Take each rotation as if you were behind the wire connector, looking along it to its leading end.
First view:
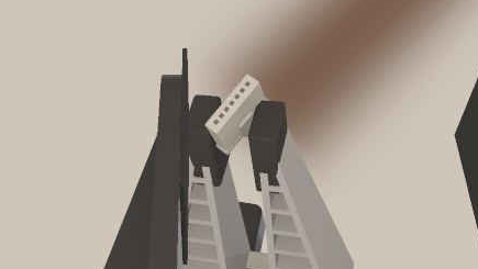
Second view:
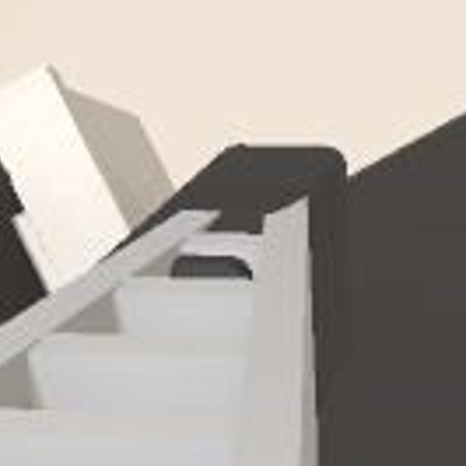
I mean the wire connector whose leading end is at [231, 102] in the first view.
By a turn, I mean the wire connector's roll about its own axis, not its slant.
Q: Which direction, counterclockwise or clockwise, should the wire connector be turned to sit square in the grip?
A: Clockwise
